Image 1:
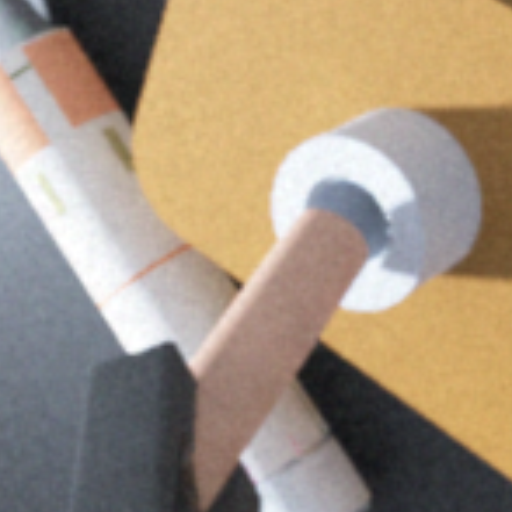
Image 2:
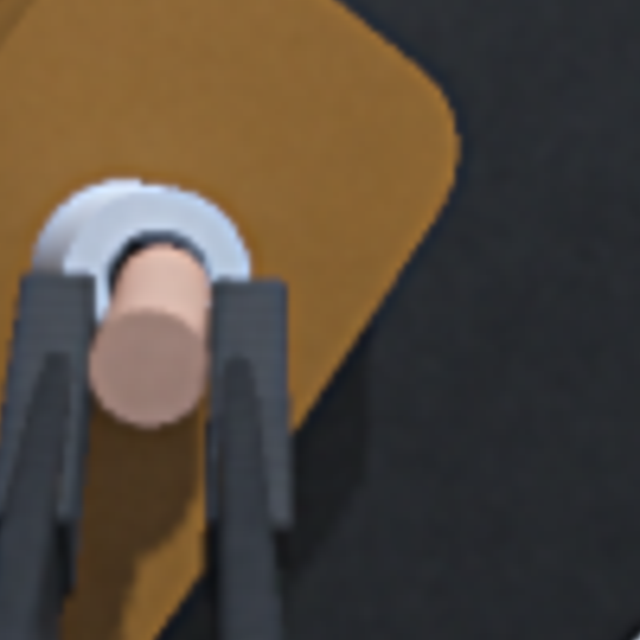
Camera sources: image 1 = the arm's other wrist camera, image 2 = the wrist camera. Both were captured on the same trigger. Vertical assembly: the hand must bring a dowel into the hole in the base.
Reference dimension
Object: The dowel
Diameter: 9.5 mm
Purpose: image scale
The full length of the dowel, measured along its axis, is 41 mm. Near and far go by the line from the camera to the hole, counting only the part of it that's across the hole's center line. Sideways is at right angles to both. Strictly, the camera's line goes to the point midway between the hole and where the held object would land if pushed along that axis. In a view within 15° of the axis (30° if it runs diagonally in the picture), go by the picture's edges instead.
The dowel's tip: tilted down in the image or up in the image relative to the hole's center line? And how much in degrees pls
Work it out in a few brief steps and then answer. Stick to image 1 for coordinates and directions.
Tip at [329, 242]
30 mm back along its center line: [199, 432]
If it were straight, that would be at [154, 342]
The difference has a component of 101.8 px down in the image
At about 10.17 px/mm, that's 101.8 / 10.17 = 10.0 mm
Its back end leans asin(10.0 / 30) = 19° that way, so its tip points up in the image
Final answer: Up, 19°
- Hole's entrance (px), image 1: [346, 224]
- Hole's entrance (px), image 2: [157, 287]
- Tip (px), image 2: [162, 293]
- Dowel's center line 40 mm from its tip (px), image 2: [148, 364]
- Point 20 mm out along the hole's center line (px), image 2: [225, 308]
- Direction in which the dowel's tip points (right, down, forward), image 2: [0.00, -0.03, 1.00]
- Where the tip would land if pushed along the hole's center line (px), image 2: [150, 289]
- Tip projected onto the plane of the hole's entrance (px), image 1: [349, 231]

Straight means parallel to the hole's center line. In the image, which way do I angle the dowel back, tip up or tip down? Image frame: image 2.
Tip down

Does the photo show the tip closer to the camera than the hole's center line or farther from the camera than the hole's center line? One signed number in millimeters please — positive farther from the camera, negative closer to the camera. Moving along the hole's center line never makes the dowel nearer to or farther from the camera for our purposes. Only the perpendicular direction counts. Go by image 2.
-0.7
